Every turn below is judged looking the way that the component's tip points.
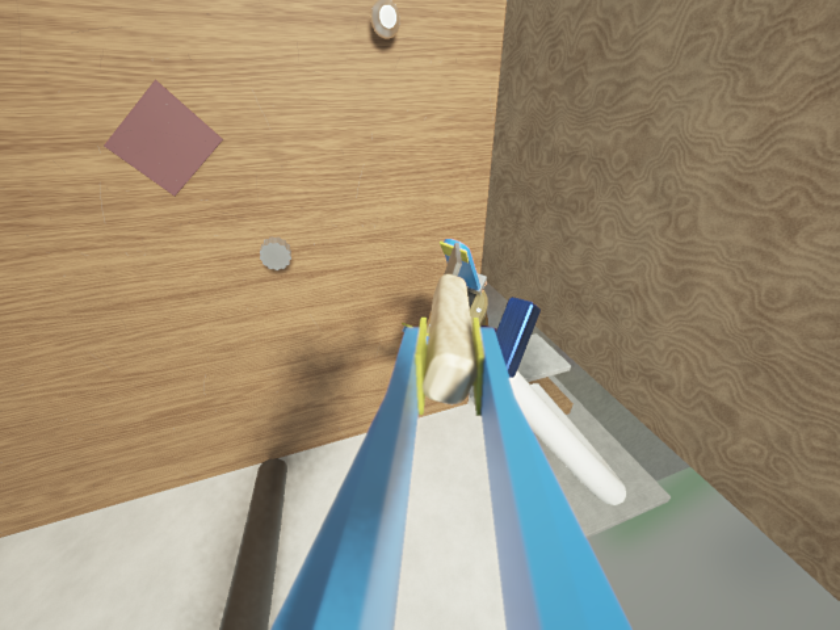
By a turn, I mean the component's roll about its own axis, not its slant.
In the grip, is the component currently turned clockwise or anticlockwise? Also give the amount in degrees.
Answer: Clockwise, 19 degrees
